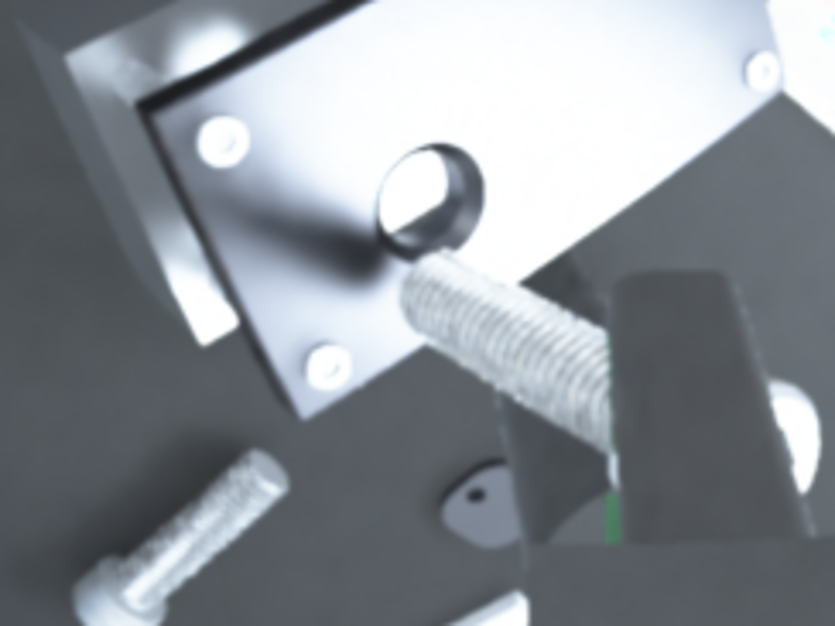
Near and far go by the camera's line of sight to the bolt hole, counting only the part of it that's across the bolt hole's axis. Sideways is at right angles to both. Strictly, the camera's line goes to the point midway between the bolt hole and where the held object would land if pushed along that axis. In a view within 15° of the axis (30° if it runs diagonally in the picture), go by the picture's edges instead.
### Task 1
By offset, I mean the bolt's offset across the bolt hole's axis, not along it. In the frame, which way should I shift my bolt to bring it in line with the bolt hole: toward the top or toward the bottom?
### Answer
top

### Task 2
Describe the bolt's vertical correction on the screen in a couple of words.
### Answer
Move it up

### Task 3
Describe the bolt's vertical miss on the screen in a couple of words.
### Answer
Too far down
